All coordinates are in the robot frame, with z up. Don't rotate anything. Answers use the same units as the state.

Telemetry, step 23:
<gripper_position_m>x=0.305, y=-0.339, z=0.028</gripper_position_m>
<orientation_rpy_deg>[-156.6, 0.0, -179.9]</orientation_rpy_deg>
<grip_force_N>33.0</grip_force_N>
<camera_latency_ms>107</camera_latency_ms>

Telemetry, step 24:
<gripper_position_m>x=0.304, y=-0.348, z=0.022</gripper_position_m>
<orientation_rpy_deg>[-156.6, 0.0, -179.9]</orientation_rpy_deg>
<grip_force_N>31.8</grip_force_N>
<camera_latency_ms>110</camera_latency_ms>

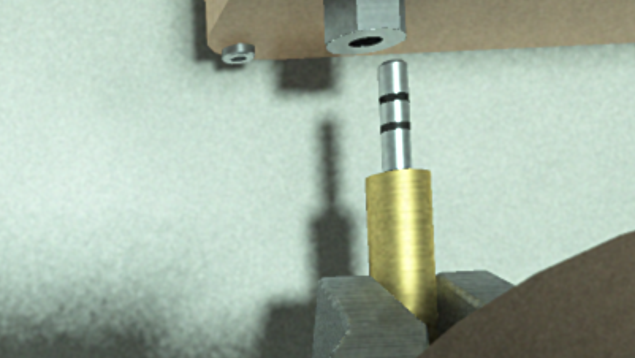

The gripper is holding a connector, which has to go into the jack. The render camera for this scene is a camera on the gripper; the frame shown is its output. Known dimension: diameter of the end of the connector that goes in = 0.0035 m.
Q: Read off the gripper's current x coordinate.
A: 0.304 m
